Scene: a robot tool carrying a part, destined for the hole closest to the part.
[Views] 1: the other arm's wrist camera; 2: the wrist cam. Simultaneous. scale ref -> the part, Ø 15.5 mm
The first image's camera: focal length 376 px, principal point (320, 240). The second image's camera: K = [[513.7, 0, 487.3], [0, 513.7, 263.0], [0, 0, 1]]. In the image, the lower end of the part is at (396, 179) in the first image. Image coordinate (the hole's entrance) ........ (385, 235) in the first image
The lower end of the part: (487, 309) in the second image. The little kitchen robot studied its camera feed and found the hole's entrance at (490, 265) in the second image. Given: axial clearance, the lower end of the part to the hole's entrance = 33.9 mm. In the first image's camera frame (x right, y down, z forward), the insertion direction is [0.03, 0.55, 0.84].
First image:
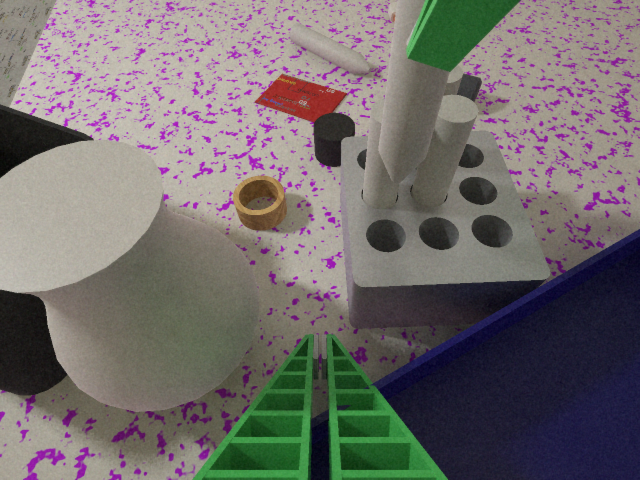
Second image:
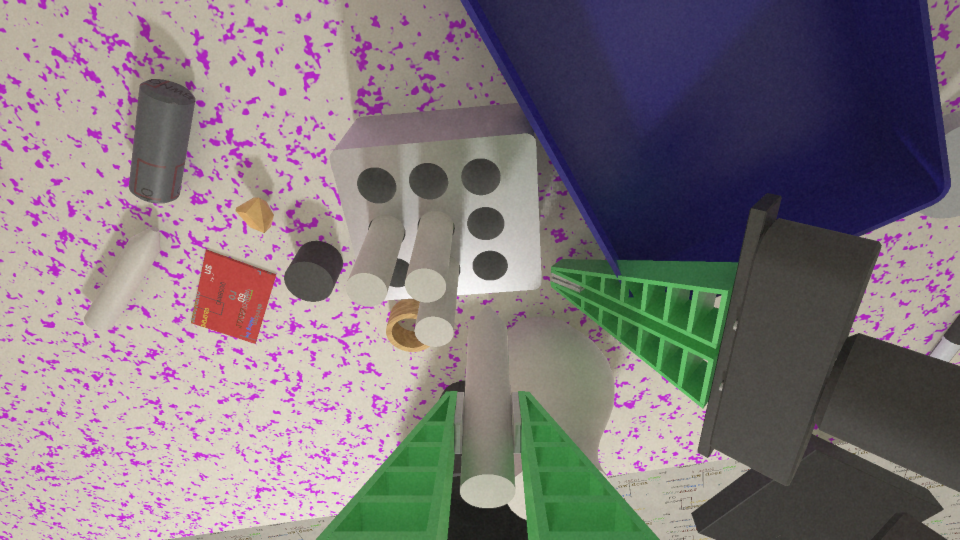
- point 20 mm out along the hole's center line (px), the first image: (391, 206)
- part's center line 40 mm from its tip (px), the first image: (417, 75)
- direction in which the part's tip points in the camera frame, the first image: [0.03, 0.55, 0.84]
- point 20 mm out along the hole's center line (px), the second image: (490, 290)
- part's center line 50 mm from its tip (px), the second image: (487, 400)
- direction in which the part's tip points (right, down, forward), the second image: [0.00, -0.53, 0.85]
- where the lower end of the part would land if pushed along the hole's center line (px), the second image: (487, 265)
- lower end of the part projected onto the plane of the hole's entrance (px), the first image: (385, 233)
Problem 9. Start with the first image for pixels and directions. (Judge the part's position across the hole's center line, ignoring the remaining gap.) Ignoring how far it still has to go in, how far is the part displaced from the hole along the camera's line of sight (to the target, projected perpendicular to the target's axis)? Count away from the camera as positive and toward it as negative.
+1.0 mm
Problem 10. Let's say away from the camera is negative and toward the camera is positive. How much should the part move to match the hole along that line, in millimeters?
+1.0 mm
